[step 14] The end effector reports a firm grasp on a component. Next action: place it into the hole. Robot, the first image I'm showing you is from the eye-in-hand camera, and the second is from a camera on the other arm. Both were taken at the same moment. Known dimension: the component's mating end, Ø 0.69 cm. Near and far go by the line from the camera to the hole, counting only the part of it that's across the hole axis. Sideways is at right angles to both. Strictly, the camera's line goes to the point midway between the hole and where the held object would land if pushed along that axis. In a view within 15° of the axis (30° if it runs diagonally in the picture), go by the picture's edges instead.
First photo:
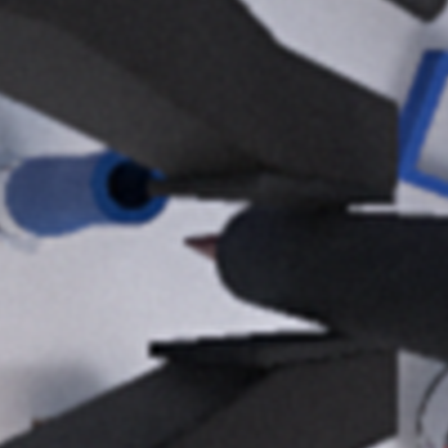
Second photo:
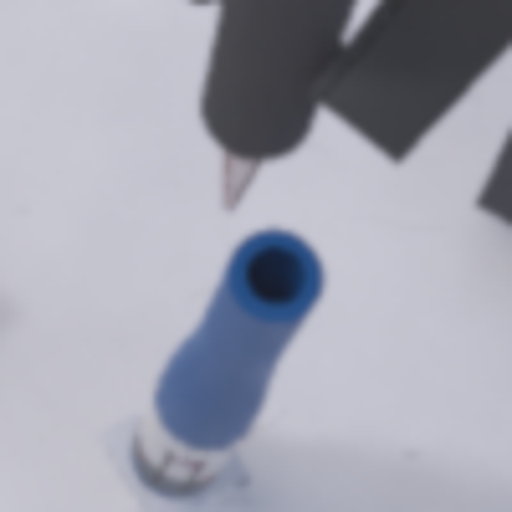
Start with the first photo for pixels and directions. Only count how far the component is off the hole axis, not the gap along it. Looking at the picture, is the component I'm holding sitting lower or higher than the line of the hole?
lower
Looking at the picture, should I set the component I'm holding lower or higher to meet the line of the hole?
higher
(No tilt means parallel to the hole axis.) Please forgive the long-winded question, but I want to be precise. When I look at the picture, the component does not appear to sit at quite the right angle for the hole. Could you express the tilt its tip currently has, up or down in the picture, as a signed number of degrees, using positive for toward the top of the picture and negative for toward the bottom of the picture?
+2°
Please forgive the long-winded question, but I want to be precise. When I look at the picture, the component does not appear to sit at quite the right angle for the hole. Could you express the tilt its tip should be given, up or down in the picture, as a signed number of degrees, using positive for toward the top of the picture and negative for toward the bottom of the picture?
-2°
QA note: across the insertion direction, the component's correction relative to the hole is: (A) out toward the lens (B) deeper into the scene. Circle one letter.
A
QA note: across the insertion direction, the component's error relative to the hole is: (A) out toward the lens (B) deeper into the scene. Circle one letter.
B
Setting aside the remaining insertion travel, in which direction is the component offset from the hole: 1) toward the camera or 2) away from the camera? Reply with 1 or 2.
2
